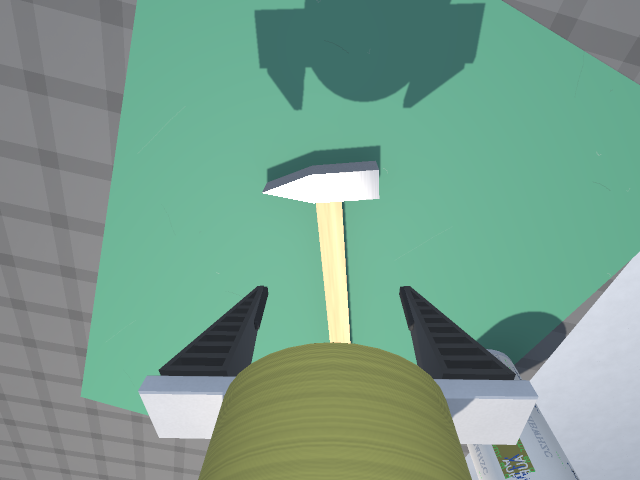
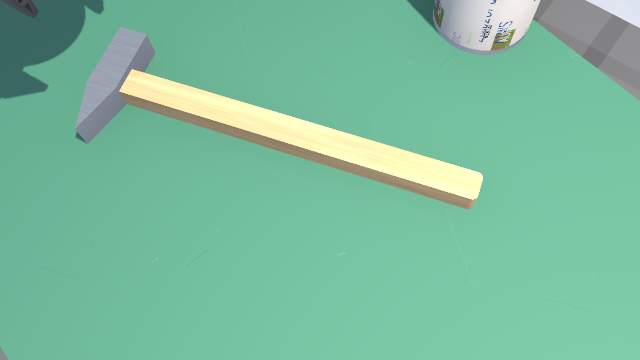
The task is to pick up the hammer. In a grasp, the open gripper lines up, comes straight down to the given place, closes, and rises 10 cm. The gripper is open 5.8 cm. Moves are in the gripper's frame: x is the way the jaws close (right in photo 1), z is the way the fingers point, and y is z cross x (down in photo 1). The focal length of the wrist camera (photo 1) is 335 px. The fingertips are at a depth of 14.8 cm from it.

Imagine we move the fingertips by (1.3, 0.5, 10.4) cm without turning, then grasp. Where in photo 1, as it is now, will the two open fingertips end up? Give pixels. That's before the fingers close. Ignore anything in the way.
(310, 205) and (391, 204)

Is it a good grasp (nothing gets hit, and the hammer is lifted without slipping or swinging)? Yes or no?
Yes
